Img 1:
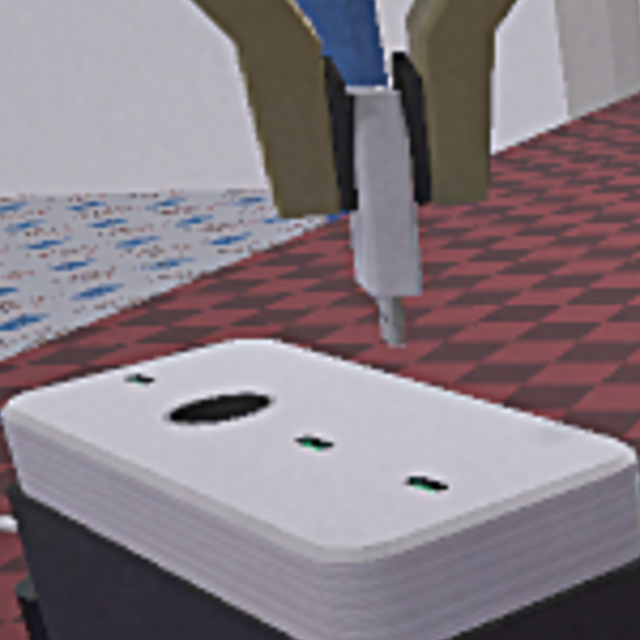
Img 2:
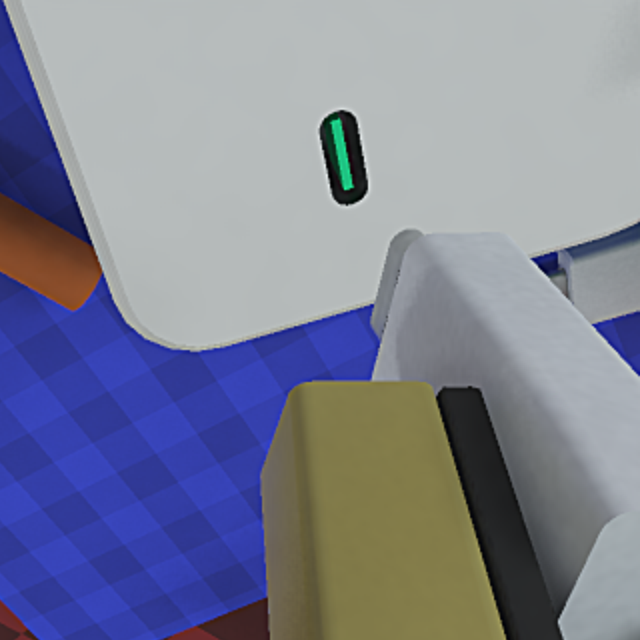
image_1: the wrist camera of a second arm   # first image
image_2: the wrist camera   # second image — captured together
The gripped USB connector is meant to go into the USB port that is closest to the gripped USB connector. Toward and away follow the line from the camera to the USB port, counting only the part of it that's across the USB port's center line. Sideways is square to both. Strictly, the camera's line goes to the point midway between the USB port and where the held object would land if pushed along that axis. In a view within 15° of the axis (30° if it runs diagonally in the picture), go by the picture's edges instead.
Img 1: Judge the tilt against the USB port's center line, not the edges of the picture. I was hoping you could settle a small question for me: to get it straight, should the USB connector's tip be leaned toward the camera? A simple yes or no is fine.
No

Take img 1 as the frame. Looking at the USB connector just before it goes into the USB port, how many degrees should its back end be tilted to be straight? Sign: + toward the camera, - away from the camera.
+2°

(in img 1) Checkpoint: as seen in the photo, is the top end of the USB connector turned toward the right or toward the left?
right

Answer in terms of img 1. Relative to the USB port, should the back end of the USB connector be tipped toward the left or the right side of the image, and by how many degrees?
Toward the left side, 4 degrees

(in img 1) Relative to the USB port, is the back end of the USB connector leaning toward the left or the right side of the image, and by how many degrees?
Toward the right side, 4 degrees

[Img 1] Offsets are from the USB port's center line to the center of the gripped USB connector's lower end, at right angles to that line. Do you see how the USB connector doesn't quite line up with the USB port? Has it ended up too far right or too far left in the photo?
It's ended up too far left.
